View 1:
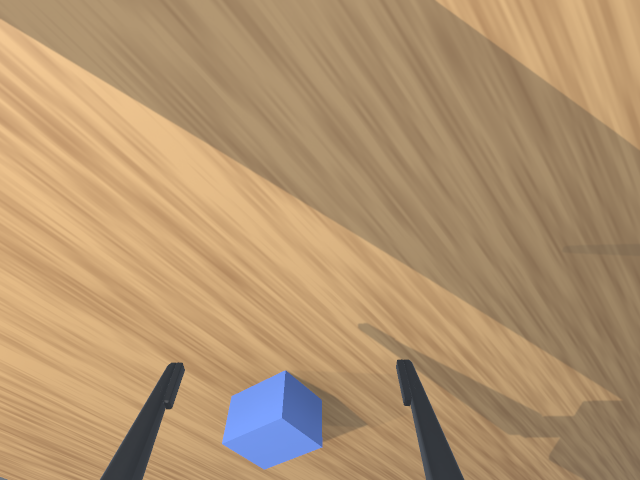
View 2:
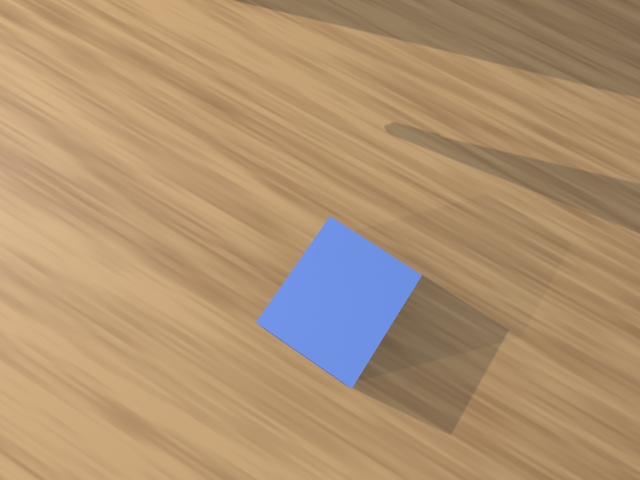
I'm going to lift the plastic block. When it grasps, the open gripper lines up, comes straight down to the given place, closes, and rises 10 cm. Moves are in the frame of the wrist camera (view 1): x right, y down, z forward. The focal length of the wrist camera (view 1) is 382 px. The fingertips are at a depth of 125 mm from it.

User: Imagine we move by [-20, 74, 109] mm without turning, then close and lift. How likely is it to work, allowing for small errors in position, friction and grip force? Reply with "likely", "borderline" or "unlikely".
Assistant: borderline
